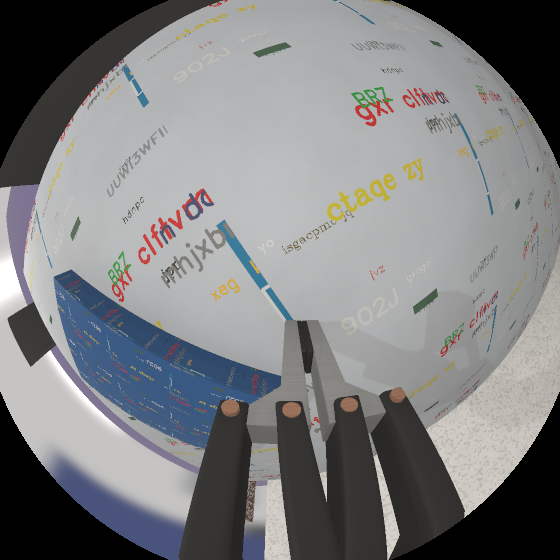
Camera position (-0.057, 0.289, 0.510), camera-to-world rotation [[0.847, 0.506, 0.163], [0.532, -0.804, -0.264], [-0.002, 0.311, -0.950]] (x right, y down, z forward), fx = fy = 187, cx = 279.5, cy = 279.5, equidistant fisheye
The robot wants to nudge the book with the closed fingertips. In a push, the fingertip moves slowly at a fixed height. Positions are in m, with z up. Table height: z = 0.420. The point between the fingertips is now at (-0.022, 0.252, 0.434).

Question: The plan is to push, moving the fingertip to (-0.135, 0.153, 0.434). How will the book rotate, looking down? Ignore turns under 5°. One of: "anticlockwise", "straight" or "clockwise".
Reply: anticlockwise

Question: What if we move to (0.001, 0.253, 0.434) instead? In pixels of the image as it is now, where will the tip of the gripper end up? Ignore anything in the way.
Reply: (337, 346)

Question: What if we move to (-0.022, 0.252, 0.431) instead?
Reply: (300, 328)

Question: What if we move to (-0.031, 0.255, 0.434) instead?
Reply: (289, 317)
